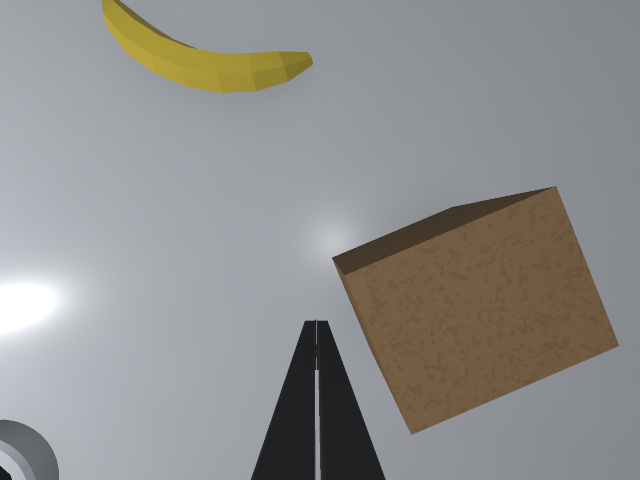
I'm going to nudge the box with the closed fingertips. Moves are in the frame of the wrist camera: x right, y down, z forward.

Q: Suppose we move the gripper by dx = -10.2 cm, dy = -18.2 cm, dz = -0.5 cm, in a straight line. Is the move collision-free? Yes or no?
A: Yes
